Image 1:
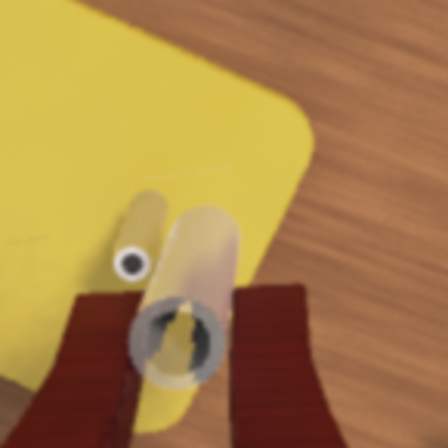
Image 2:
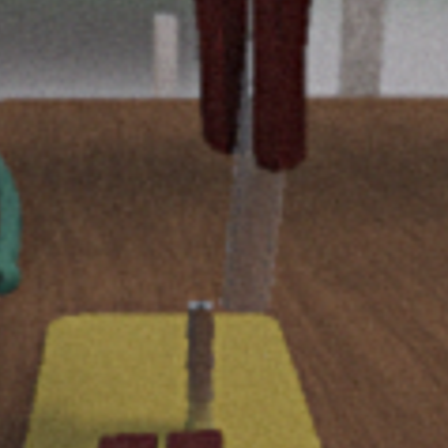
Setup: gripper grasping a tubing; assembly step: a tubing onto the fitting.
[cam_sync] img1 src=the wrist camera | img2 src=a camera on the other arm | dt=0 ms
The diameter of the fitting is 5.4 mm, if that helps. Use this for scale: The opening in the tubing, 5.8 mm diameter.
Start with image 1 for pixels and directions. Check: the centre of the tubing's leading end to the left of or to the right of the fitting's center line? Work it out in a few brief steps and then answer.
Leading end at [205, 239], fitting at [132, 264]
Gap along the axis ≈ 1.9 mm
Pushed straight on, it lands at [206, 234]
Its miss has a component of 66.0 px right
Scale that way ≈ 8.32 px/mm
Offset = 66.0 / 8.32 = 7.9 mm
Answer: Right

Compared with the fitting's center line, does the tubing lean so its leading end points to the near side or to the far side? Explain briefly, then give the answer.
If it were straight, the tubing would be seen about 17° from end-on
It's seen about 12° from end-on
Its tail end leans 17 - 12 = 5° to the near side, so its leading end points to the far side
Answer: Far side

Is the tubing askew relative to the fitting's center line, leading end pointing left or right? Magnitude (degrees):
Right, 2°

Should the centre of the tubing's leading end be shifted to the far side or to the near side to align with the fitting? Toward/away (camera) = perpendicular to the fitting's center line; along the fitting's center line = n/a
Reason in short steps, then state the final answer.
Image 1: leading end at [205, 239], fitting at [132, 264]
Image 2: leading end at [244, 307], fitting at [200, 305]
Let g be the gap along the axis, d the offset away from image 1's camera, and s the offset to the right in image 1
s ≈ 7.9 mm
In image 1 it looks -5.3 mm out along the axis: 0.32 g + 0.94 d - 0.07 s = -5.3
In image 2 it looks -0.3 mm out along the axis: 0.94 g - 0.09 d - 0.33 s = -0.3
Solving: g = 1.9 mm, d = -5.7 mm
Answer: Far side
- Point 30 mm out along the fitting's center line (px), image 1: [104, 356]
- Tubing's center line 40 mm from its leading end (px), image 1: [181, 327]
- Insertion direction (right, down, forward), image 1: [-0.01, -0.27, 0.96]
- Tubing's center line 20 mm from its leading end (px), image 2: [257, 192]
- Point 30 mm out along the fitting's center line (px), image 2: [202, 135]
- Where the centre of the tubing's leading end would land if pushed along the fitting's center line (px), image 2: [244, 318]

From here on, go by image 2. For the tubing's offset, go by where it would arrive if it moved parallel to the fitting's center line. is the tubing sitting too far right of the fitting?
yes

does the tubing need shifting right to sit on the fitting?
no
